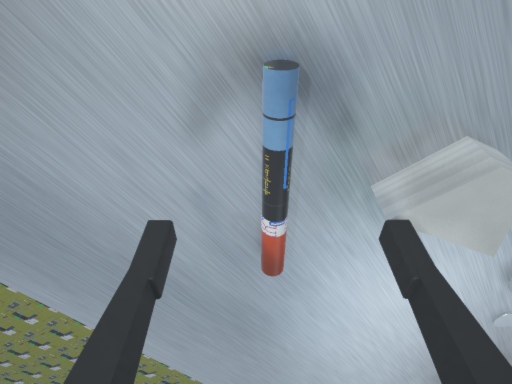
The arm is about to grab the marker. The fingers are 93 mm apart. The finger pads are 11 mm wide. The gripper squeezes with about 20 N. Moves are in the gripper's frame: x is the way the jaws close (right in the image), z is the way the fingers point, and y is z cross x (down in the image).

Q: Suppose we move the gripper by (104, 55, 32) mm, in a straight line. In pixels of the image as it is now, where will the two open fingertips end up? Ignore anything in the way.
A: (361, 255) and (505, 254)

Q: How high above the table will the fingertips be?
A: 18 mm

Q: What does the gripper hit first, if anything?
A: The trapezoidal block

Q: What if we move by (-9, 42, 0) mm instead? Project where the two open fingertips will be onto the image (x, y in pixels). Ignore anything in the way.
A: (170, 285) and (344, 284)
